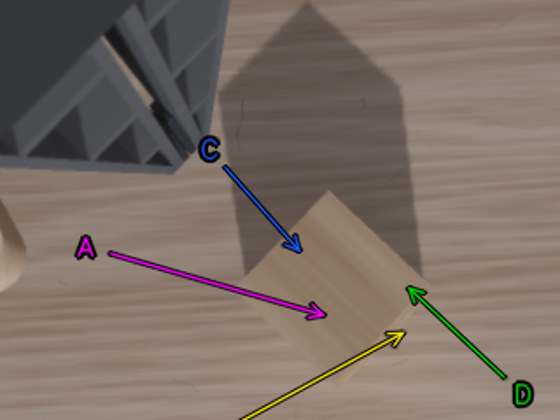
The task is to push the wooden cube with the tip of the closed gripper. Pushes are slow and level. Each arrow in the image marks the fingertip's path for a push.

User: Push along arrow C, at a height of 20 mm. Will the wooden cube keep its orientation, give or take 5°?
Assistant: Yes
